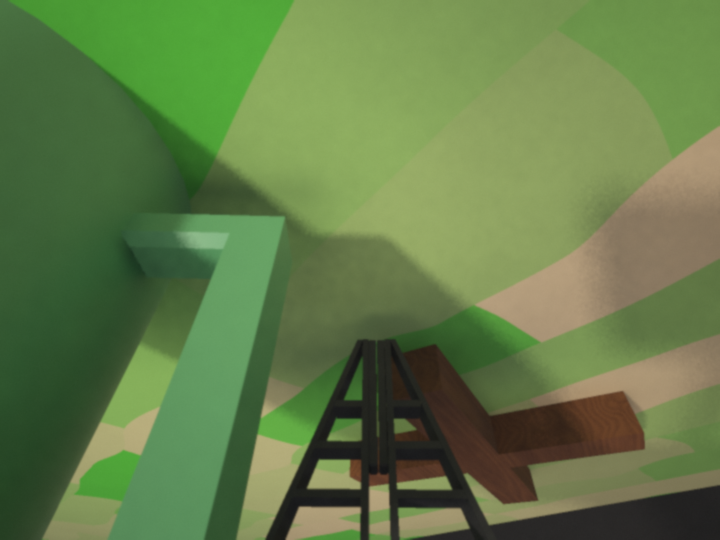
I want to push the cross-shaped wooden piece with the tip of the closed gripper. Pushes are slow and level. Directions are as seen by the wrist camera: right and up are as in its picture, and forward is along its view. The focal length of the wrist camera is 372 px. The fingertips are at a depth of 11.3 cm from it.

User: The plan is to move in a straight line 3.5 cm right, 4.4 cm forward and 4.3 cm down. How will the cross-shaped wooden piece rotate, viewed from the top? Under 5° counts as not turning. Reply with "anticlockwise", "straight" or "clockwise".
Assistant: straight

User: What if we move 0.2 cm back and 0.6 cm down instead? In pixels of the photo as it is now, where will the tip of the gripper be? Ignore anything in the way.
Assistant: [376, 367]

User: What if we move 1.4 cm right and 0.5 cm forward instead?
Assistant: [421, 342]
